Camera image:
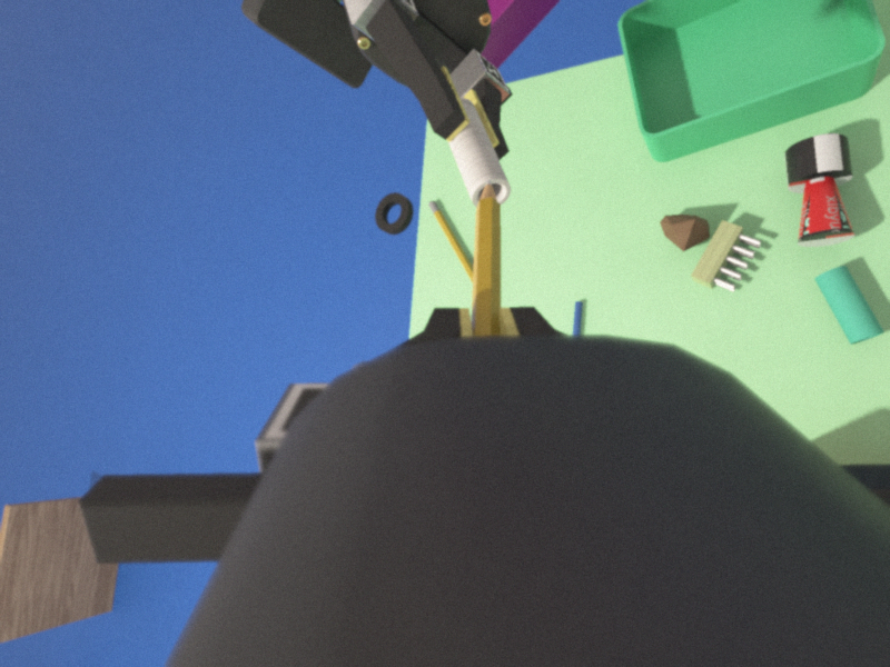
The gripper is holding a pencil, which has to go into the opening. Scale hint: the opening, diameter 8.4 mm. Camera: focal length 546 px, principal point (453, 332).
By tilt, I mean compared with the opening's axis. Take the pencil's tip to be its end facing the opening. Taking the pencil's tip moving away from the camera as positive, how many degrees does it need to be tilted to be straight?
-16°

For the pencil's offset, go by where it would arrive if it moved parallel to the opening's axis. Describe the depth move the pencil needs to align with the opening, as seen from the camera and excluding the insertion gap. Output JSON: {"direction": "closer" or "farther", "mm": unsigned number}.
{"direction": "farther", "mm": 8.8}

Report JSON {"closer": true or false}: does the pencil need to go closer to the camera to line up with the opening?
{"closer": false}

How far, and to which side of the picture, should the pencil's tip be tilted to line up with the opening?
13° to the left
